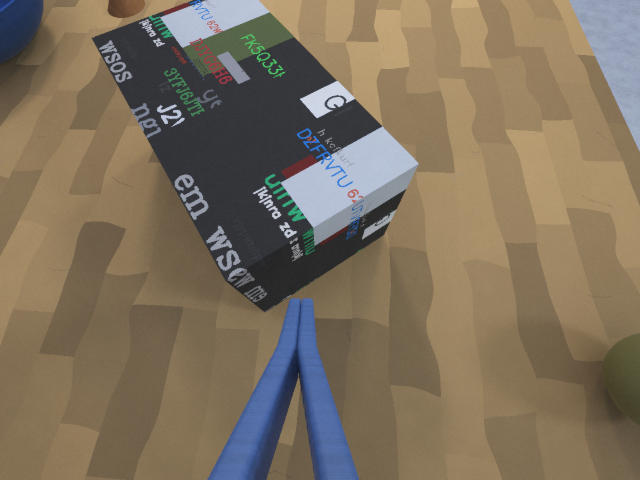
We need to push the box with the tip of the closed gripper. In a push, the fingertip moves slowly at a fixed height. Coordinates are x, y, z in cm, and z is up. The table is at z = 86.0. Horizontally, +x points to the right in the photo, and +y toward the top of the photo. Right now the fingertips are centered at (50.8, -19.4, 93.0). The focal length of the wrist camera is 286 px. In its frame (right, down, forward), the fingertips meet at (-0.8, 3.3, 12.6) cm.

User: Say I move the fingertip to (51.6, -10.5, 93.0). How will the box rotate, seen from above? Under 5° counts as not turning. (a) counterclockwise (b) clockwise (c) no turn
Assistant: a
